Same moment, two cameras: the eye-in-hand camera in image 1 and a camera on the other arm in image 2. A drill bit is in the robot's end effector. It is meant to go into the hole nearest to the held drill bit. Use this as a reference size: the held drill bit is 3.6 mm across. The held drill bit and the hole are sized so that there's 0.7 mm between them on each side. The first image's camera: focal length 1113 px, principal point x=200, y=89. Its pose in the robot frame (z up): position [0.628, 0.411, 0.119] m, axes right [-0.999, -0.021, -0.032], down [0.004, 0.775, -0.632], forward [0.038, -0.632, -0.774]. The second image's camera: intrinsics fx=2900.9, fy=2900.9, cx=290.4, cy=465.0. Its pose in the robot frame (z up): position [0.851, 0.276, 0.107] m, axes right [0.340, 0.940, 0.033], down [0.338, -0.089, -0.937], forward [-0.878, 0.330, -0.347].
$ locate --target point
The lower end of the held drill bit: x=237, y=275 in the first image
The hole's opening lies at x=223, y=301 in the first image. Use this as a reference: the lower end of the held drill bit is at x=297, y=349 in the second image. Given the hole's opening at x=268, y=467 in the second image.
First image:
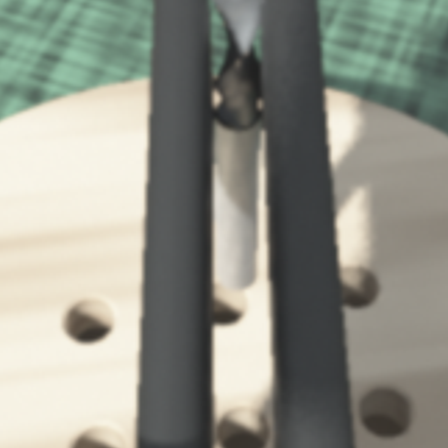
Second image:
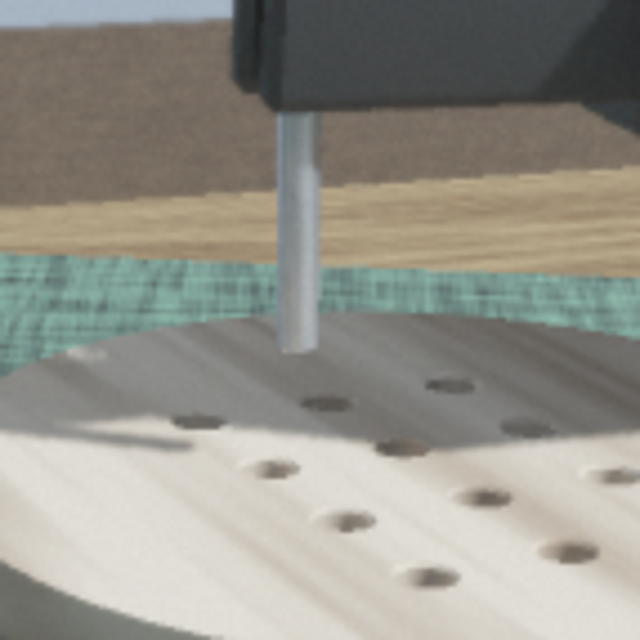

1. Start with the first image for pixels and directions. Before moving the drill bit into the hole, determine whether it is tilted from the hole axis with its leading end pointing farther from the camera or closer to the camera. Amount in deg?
1 degree closer
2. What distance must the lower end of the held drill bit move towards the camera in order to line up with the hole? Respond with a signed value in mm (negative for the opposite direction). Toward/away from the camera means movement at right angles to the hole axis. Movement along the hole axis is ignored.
-3
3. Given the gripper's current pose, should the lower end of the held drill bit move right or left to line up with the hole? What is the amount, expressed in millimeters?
1 mm left
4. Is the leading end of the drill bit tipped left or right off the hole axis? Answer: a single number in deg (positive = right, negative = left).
0
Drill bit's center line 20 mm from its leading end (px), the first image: x=237, y=140
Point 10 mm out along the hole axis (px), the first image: x=221, y=249
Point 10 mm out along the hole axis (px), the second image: x=271, y=357
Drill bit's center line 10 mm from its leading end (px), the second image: x=298, y=237
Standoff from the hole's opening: 10 mm
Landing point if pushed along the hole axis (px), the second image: x=293, y=458
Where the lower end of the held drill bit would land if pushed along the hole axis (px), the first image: x=238, y=327
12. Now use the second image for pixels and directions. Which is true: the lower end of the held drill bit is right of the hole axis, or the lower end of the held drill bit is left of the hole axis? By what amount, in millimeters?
2 mm right
